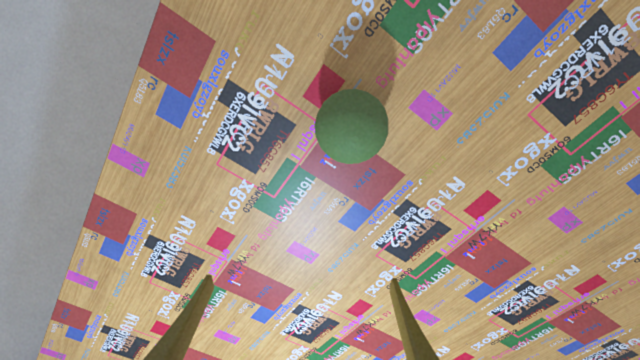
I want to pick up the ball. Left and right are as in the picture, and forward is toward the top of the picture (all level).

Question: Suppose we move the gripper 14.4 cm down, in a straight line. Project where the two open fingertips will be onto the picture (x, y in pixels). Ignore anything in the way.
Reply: (265, 166) and (359, 168)

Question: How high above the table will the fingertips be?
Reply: 2.4 cm

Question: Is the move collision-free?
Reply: Yes

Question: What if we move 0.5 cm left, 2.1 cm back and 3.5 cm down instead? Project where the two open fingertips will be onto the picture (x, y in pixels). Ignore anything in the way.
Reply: (230, 260) and (368, 263)

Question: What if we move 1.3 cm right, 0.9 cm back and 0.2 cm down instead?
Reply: (241, 290) and (411, 293)
